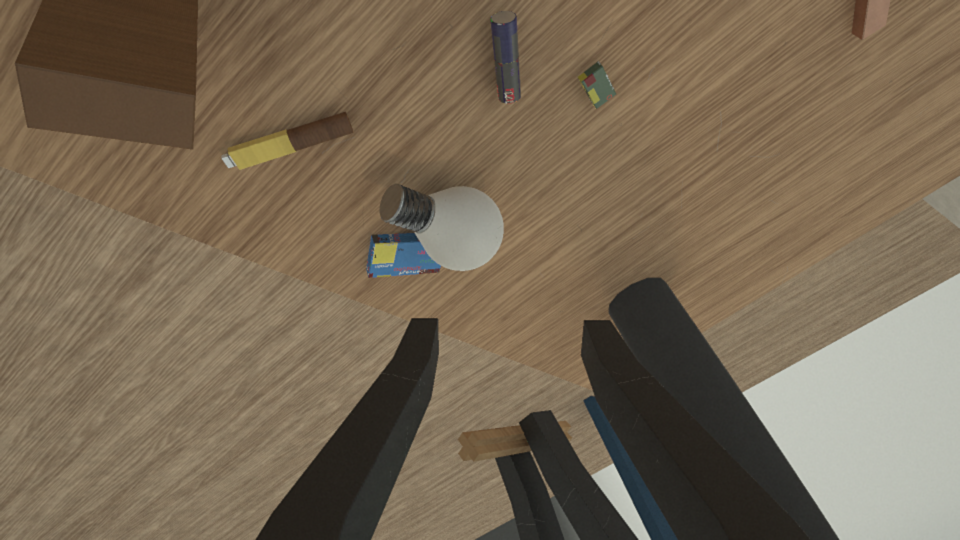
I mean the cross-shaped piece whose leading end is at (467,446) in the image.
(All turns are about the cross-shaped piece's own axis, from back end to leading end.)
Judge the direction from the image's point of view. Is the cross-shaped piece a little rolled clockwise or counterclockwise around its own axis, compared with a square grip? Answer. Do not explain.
Counterclockwise
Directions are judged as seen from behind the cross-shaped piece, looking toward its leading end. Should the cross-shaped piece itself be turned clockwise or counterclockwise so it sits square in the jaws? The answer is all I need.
Counterclockwise
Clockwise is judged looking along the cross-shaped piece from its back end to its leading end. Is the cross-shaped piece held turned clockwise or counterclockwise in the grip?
Clockwise
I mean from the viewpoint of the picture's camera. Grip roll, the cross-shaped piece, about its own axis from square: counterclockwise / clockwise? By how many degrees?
Counterclockwise, 17°
